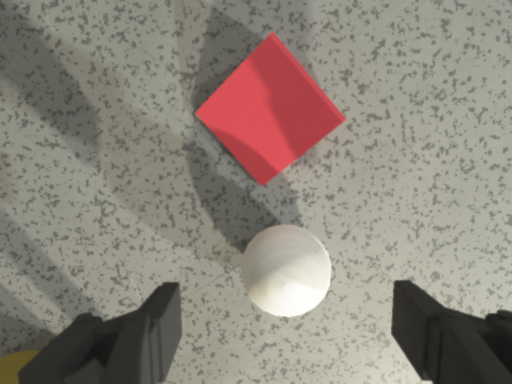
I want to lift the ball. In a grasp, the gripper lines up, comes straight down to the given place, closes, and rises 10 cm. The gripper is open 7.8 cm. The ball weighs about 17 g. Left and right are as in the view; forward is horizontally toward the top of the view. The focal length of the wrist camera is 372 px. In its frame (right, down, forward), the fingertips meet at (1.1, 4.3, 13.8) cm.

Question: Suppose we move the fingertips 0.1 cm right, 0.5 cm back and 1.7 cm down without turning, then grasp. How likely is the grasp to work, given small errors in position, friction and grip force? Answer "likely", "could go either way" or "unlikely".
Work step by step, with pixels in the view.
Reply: Open fingertips: (191, 301) and (378, 300)
Their height above the table: 2.2 cm
Way in: clear.
The fingers overlap it by 1.5 cm from their tips.
Width at the pads: 3.5 cm
Once gripped, the pads press on it about 15° from head-on.
Weight: about 17 g
Center of mass: (285, 269), 1.0 cm horizontally from the middle of where it's gripped
The pads can hold that.
Answer: likely

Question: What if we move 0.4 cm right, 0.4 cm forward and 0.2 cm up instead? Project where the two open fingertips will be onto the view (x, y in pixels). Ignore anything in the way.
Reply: (189, 301) and (404, 300)

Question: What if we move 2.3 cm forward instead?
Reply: (179, 248) and (395, 247)

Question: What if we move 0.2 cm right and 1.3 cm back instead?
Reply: (188, 340) and (396, 339)

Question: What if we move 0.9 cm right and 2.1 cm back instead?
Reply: (206, 361) and (411, 359)
